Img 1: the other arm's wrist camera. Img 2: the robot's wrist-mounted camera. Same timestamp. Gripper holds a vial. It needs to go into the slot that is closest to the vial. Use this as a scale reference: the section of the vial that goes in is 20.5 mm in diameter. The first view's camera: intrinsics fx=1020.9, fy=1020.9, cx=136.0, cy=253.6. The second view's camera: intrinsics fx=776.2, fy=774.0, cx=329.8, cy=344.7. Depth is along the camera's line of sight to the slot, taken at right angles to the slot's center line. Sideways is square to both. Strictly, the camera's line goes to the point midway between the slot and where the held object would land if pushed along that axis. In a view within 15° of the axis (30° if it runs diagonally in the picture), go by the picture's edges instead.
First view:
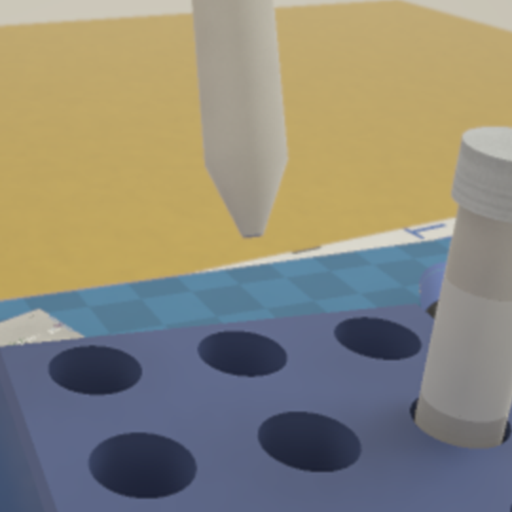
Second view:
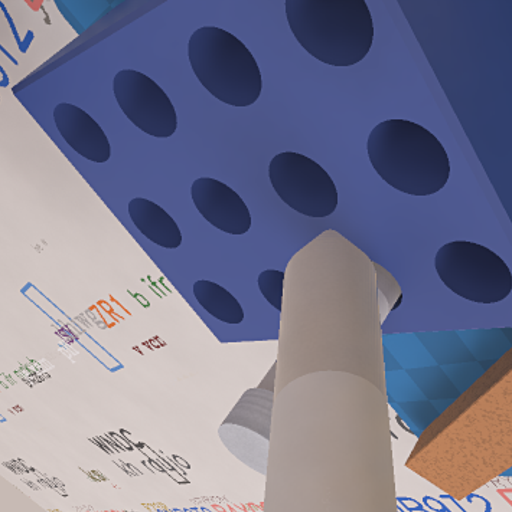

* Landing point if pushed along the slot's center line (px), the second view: (394, 153)
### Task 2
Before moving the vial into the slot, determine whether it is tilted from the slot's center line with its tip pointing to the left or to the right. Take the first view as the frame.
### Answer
Right
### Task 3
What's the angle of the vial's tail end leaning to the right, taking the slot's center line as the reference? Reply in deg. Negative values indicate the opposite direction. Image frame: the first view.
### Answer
-11.2
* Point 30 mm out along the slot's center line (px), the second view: (354, 231)
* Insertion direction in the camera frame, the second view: [0.48, -0.71, 0.52]
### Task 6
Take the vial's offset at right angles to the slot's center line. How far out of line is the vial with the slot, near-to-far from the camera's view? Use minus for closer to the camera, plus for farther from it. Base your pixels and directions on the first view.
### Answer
-3.8 mm
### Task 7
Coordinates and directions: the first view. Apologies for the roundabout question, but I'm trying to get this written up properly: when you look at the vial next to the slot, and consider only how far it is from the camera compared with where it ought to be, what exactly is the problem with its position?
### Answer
It's too close to the camera
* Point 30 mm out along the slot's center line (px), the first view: (254, 249)
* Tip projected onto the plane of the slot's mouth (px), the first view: (238, 359)
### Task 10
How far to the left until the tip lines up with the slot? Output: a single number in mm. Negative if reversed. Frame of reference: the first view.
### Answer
-0.8
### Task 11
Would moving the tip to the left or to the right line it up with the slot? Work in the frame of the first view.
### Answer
Right
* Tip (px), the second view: (330, 239)
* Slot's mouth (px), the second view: (407, 158)
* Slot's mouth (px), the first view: (242, 352)
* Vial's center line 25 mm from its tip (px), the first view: (244, 136)
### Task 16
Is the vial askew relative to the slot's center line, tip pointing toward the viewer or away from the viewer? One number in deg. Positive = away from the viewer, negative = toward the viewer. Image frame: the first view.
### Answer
-30.9
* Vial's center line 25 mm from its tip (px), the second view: (330, 297)
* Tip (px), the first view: (252, 236)
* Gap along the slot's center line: 35.2 mm
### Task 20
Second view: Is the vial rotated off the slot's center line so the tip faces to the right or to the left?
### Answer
Left
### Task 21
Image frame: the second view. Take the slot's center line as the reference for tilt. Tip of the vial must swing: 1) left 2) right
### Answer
2
